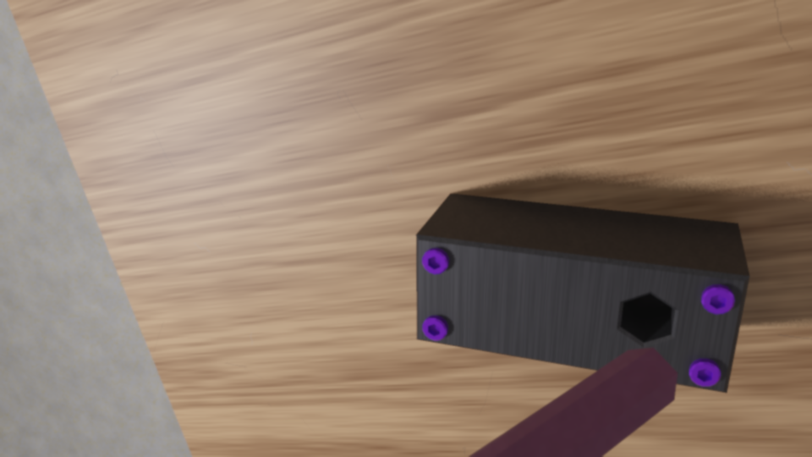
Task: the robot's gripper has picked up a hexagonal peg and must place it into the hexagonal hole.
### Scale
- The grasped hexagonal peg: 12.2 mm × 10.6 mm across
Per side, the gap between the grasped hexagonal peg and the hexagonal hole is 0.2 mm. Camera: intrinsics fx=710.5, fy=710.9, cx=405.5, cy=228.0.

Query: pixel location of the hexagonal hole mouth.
(647, 320)

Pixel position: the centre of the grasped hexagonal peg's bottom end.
(651, 373)

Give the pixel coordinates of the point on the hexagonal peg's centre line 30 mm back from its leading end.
(548, 448)

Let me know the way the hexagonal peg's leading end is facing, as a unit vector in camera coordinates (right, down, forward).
[0.77, -0.30, 0.56]

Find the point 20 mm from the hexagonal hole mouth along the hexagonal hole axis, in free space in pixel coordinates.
(644, 368)

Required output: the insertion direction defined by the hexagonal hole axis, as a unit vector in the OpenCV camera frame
[0.33, -0.37, 0.87]

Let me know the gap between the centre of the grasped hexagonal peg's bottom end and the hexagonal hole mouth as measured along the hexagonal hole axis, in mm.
25.1 mm

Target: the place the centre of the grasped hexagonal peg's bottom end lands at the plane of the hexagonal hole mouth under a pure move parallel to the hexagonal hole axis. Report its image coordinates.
(654, 311)

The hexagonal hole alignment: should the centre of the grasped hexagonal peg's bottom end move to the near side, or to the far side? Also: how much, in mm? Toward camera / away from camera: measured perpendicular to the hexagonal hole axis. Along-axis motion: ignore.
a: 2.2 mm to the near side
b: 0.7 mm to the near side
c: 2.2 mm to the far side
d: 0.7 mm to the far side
c

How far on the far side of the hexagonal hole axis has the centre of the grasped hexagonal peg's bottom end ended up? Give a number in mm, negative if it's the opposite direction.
-2.2

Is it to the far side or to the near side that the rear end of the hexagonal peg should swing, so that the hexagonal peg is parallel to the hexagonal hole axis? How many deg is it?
Near side, 1 degree
